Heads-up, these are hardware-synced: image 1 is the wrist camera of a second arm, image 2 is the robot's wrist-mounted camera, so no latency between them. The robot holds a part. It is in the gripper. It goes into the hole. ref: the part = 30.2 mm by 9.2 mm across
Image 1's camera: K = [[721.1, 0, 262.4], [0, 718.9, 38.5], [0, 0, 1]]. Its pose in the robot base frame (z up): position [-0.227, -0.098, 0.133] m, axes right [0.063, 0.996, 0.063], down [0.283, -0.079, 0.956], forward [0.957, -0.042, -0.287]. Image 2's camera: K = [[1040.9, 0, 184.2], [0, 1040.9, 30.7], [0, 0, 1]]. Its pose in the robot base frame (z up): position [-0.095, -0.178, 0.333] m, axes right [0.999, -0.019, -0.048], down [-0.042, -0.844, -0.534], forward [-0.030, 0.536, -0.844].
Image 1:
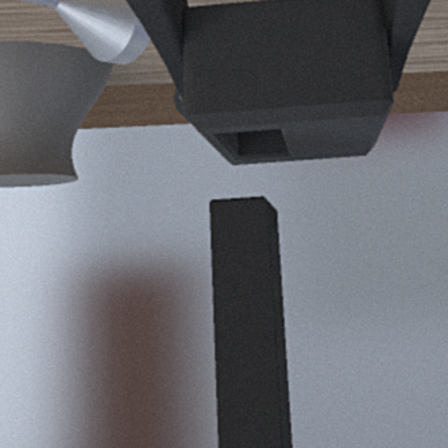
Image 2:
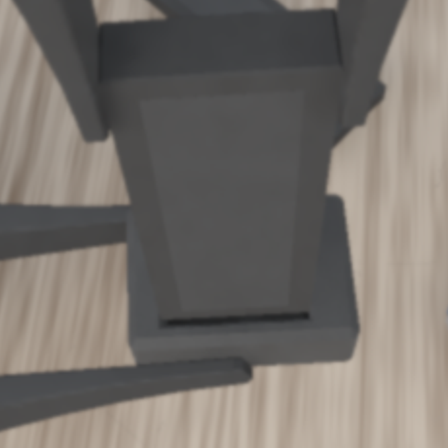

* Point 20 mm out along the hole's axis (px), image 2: (232, 266)
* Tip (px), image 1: (246, 204)

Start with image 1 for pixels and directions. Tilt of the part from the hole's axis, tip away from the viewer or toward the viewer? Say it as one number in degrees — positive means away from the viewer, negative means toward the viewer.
0
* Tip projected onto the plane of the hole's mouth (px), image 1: (243, 147)
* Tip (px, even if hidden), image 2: (234, 293)
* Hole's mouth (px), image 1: (257, 146)
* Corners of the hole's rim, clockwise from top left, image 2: (160, 278), (305, 270), (309, 318), (162, 326)
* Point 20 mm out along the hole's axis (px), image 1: (263, 258)
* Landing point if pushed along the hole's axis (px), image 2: (235, 309)
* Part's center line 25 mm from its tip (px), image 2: (231, 250)
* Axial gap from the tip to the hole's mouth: 10 mm
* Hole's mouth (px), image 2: (234, 298)
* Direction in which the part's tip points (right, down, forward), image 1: [-0.06, -0.95, 0.30]
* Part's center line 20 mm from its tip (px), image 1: (253, 322)

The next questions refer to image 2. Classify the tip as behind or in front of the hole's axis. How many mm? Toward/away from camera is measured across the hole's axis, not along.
2 mm in front

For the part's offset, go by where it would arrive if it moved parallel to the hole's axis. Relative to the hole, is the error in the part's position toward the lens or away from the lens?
Toward the lens
